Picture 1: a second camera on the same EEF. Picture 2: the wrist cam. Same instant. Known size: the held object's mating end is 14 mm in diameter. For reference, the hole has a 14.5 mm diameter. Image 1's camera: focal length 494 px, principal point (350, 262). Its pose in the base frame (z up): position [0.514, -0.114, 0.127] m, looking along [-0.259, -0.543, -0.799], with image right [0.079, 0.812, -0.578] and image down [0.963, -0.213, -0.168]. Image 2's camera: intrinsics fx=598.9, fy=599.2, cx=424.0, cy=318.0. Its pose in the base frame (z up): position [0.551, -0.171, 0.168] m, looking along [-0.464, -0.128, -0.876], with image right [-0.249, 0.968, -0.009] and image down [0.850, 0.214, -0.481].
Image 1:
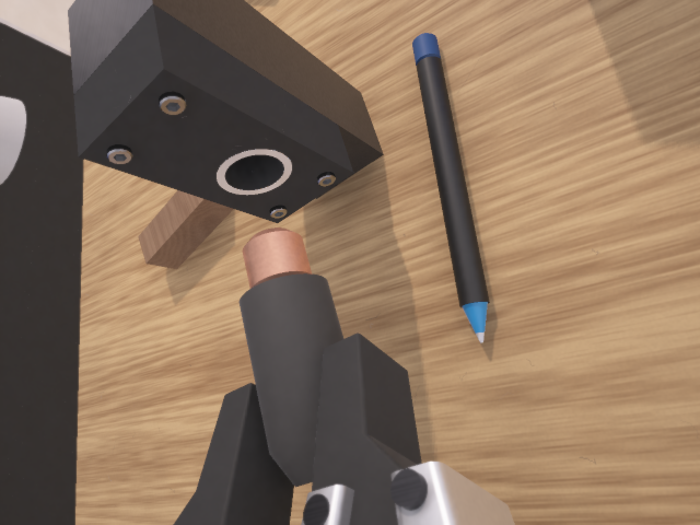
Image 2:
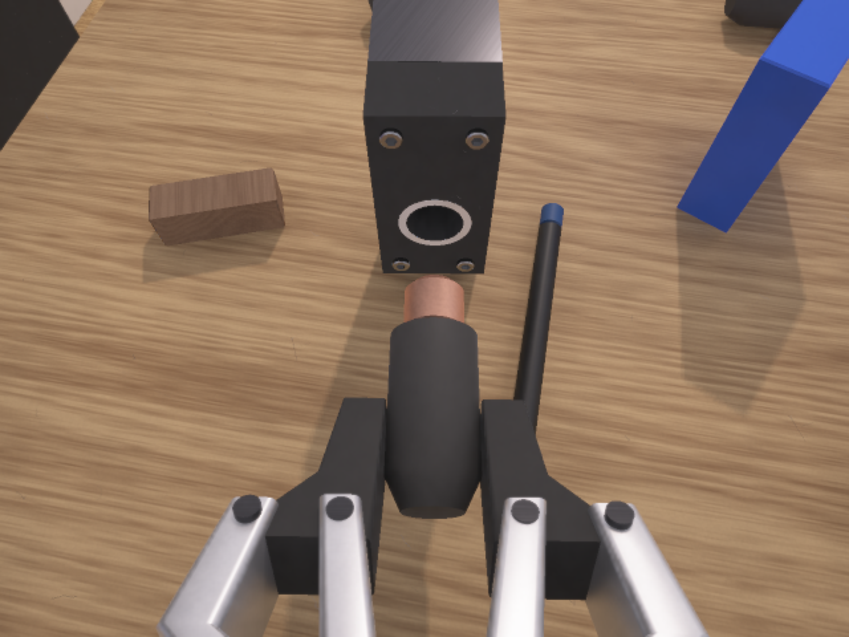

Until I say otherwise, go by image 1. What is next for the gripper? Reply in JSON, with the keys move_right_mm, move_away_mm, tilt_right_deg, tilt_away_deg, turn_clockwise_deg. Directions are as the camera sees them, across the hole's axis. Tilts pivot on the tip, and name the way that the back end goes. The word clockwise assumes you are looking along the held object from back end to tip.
{"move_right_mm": -0.1, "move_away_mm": -0.2, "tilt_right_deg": 0, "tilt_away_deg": 0, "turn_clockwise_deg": 0}
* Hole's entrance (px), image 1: (255, 173)
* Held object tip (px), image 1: (271, 238)
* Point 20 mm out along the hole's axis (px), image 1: (272, 244)
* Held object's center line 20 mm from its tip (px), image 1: (290, 319)
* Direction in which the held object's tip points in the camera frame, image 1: [-0.27, -0.89, 0.38]
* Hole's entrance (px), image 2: (434, 223)
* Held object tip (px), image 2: (434, 285)
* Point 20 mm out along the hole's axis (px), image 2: (434, 291)
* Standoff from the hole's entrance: 18.3 mm
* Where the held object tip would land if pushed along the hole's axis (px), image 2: (434, 224)
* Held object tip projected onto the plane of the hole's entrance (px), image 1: (255, 173)
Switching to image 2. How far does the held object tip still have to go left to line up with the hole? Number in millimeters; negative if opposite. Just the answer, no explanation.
0.0
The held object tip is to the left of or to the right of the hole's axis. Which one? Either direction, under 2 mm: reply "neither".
neither
